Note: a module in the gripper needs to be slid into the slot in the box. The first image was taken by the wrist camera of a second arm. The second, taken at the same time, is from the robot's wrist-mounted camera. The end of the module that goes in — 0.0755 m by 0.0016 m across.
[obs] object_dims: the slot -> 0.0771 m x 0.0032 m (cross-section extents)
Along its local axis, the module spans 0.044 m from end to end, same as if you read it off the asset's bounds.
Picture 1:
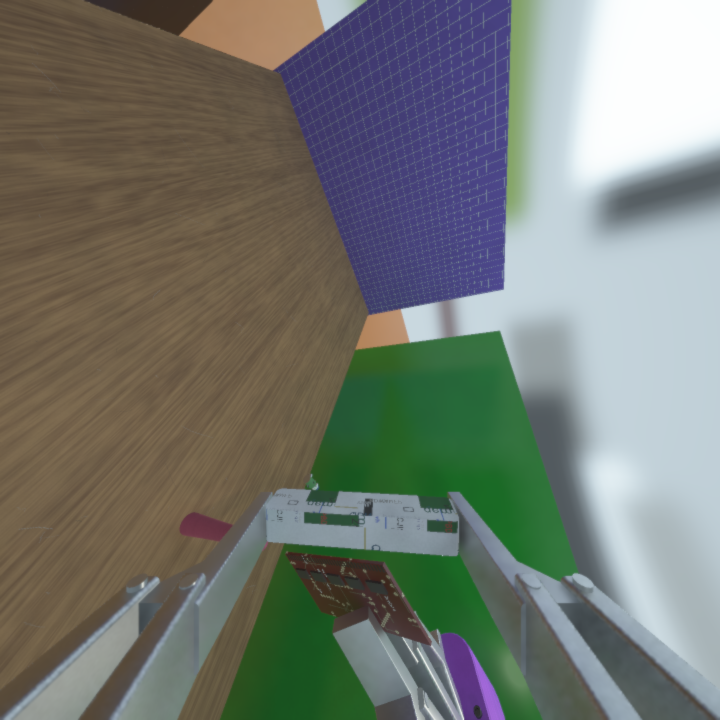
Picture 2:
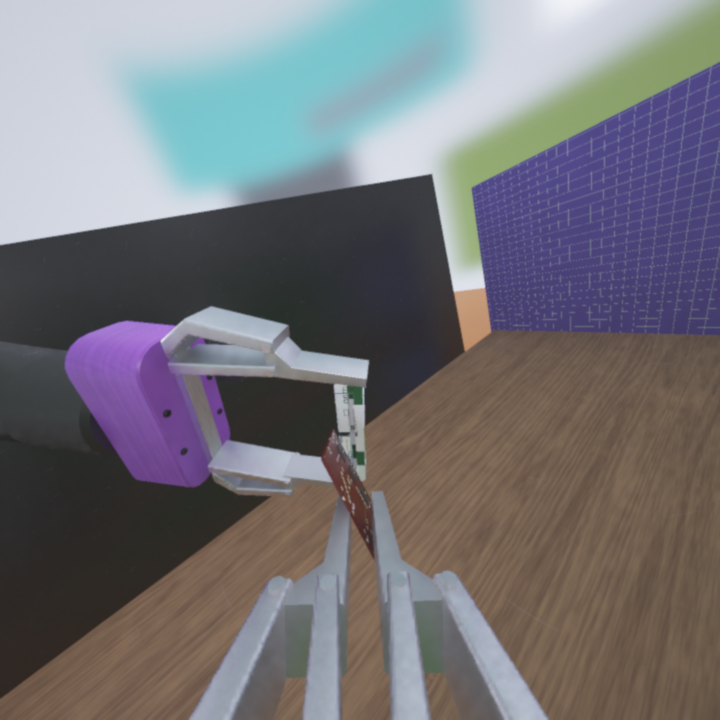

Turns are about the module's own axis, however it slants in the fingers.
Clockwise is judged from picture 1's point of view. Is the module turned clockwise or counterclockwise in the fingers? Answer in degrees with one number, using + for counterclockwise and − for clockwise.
-26
